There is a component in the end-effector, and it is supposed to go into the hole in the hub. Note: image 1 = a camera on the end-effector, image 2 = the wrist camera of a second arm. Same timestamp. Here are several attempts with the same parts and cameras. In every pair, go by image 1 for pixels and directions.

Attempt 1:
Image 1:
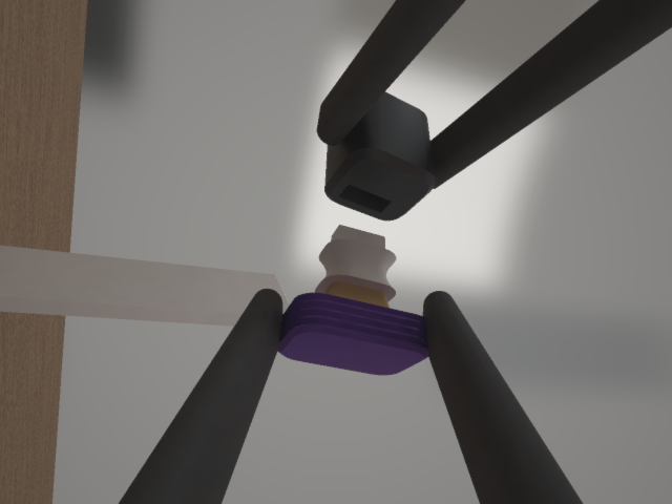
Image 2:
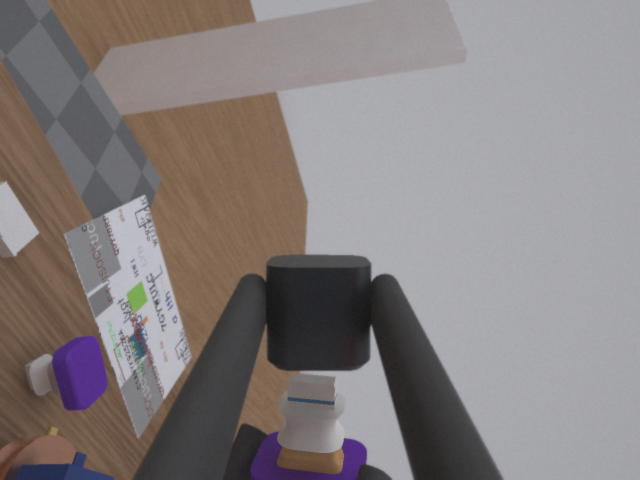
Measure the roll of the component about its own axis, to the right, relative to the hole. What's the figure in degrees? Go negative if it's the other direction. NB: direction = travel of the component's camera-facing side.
-8.5
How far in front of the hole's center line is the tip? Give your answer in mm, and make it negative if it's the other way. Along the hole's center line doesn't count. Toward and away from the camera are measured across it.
-4.1

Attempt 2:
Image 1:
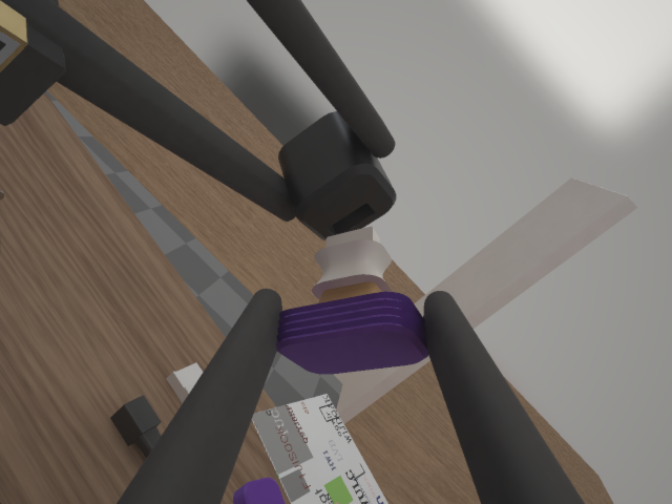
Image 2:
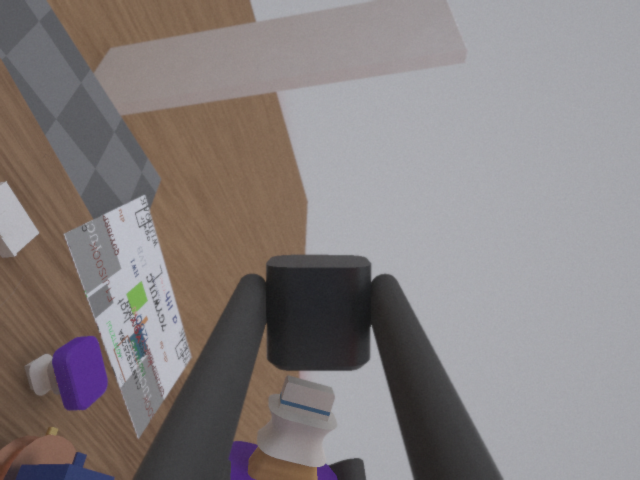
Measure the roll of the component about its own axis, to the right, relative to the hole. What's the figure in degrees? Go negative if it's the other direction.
6.2
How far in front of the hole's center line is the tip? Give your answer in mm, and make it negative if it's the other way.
4.5

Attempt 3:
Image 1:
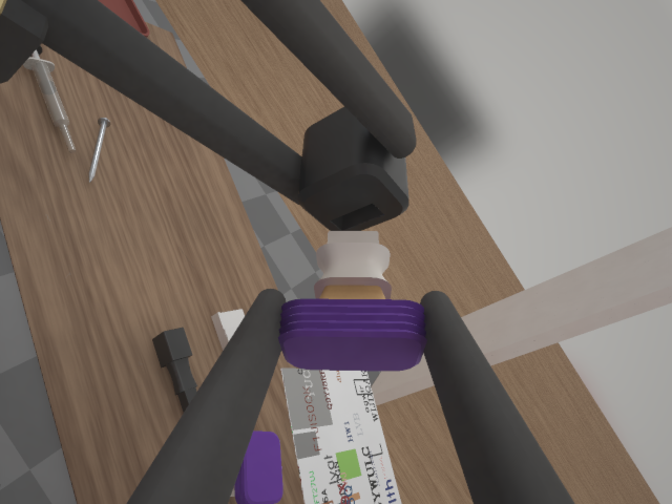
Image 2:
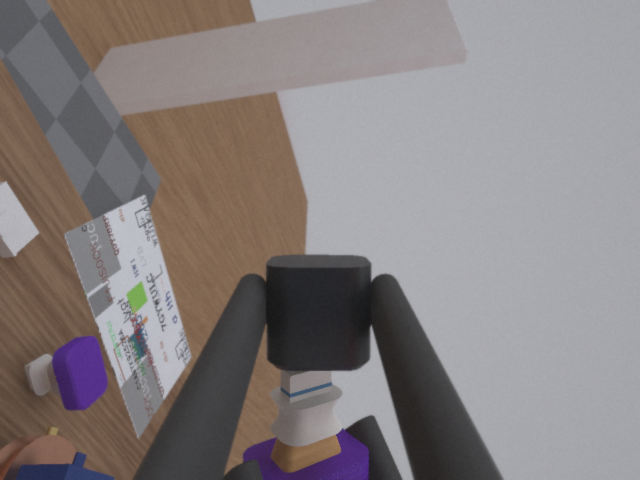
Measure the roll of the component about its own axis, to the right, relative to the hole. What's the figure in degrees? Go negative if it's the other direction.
33.3
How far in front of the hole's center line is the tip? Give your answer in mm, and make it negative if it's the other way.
-1.9

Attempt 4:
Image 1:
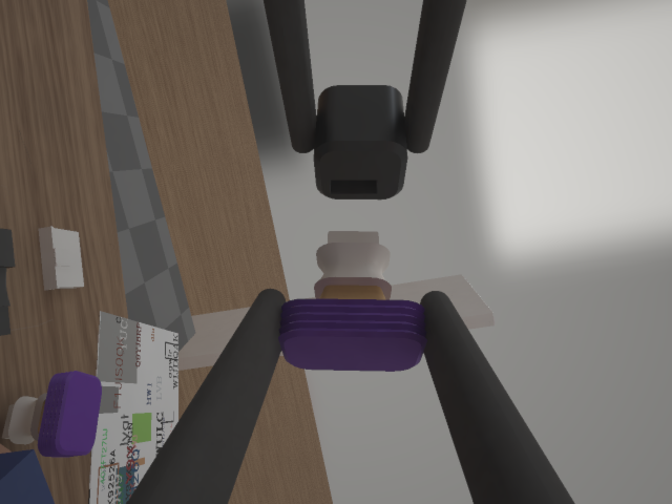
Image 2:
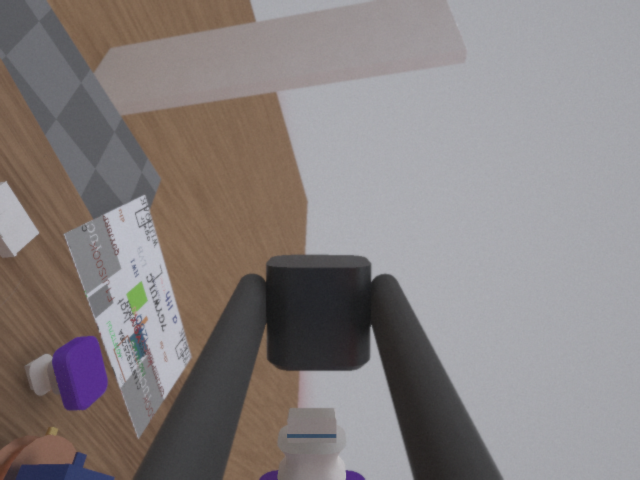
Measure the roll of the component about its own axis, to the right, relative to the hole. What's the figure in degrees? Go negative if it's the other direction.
0.0
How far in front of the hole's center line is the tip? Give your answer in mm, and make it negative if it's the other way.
0.0

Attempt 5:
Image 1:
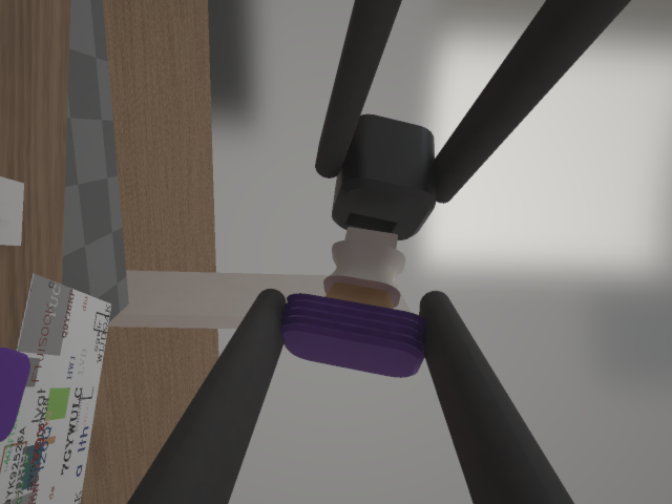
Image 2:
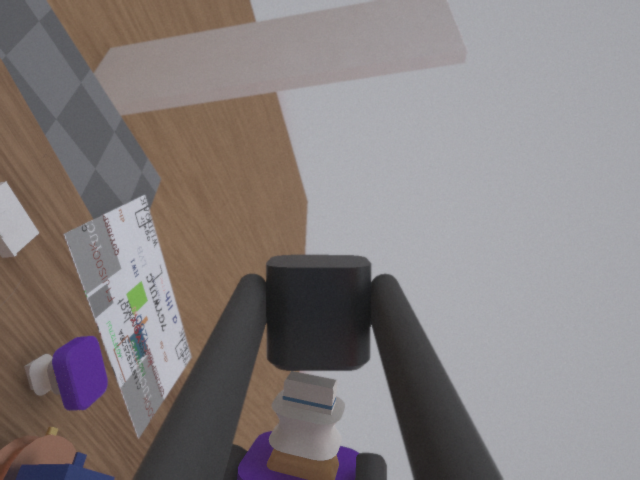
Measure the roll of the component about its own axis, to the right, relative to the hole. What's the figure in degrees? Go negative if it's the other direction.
-13.4
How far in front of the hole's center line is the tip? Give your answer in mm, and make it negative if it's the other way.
4.8

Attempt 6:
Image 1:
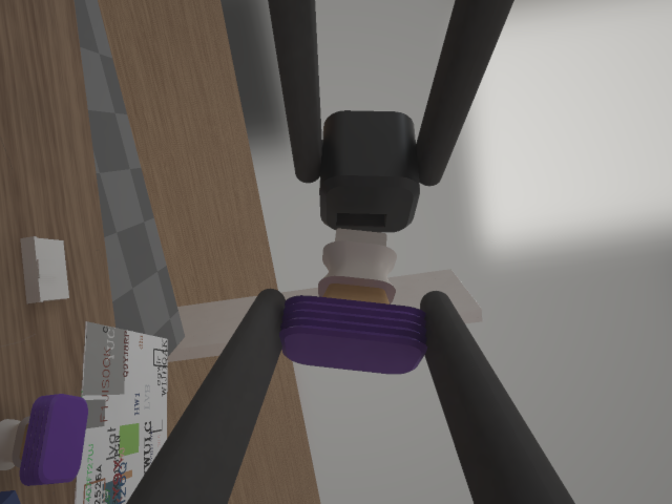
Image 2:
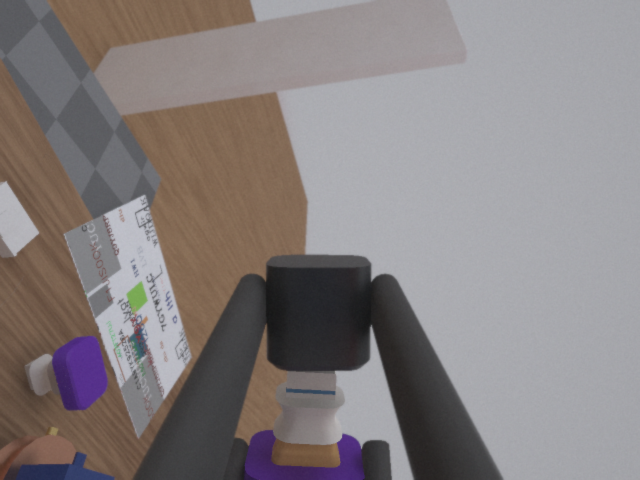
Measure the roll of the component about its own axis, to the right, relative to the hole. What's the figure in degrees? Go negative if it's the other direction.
2.0
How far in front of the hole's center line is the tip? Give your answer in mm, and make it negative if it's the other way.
0.0
